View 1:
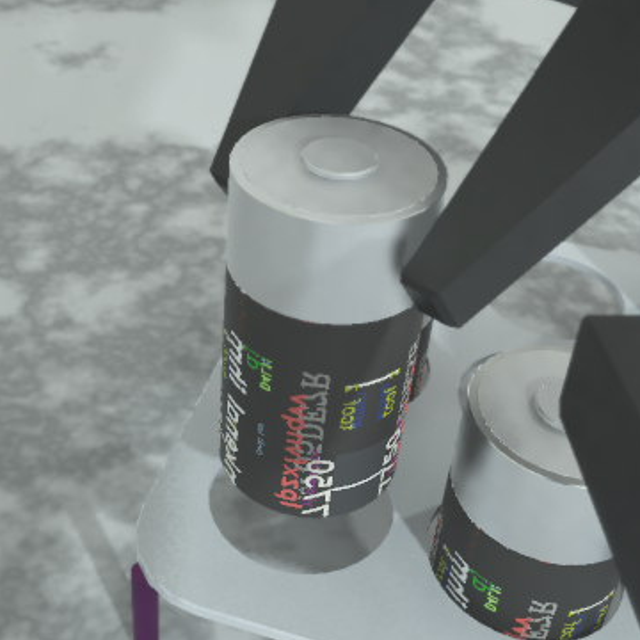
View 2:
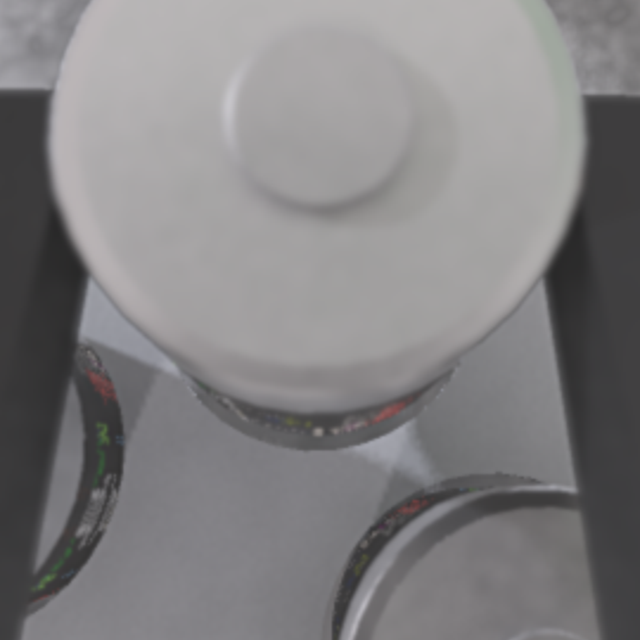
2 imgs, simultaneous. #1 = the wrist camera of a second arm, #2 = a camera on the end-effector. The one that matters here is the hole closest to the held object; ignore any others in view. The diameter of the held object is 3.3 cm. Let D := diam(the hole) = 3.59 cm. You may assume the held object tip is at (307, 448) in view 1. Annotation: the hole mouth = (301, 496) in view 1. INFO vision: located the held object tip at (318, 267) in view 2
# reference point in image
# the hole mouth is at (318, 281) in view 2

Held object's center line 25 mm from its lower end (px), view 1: (319, 345)
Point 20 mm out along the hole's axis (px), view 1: (309, 421)
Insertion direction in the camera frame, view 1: [-0.06, 0.82, 0.57]
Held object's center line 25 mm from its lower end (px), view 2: (319, 223)
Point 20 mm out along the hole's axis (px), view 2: (318, 253)
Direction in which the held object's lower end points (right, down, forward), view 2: [-0.06, 0.32, 0.94]
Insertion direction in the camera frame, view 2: [-0.06, 0.32, 0.94]
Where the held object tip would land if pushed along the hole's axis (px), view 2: (318, 284)
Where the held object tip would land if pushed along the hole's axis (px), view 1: (302, 495)
